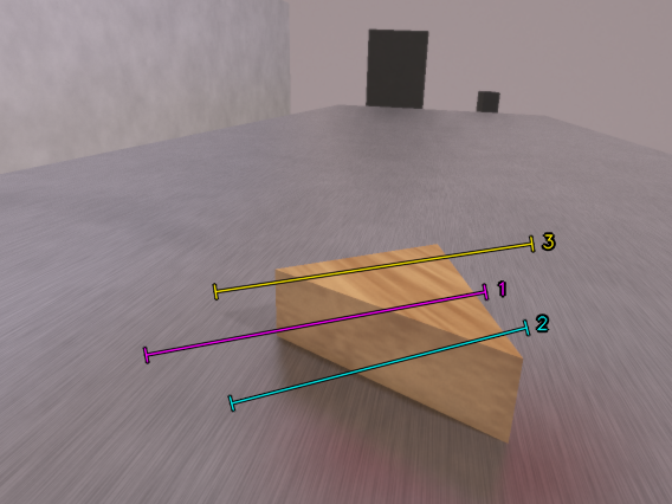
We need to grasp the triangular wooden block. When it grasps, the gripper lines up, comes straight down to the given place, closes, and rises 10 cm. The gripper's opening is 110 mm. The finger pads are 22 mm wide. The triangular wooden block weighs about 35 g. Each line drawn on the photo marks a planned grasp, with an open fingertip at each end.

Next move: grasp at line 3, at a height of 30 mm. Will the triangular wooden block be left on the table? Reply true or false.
true
